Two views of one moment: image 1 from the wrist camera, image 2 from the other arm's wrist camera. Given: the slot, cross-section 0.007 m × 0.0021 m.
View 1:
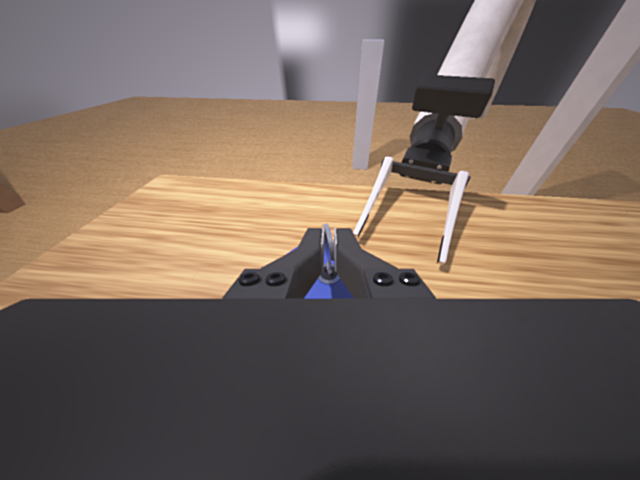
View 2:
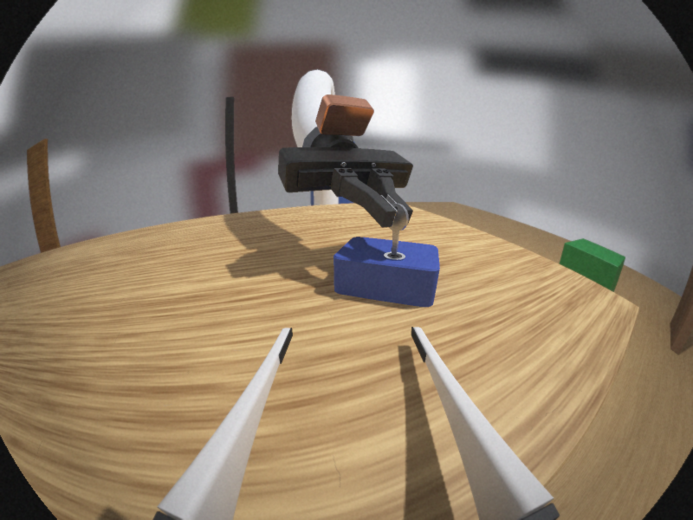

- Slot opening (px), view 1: (328,272)
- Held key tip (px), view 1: (329,273)
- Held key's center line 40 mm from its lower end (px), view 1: (327,232)
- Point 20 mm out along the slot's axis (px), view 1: (328,254)
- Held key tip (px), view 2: (393,254)
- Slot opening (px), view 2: (394,255)
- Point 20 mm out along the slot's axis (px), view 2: (396,232)
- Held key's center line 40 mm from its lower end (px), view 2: (397,207)
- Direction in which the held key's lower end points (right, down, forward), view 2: [-0.02, 0.94, 0.35]
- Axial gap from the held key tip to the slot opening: 0.5 mm
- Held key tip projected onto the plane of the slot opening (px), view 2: (393,255)
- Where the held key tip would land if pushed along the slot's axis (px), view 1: (329,274)

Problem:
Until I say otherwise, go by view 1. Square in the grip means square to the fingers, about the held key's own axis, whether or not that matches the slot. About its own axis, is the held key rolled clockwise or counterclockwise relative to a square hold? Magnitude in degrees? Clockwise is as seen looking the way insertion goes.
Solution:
Unclear from this view: somewhere between 9 degrees counterclockwise and 40 degrees counterclockwise. A closer look or another angle would help.

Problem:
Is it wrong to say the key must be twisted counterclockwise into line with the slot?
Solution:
No

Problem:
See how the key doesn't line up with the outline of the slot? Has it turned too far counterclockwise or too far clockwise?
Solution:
clockwise

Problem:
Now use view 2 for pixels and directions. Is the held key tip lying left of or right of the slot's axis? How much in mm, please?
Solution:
Left, 1.1 mm
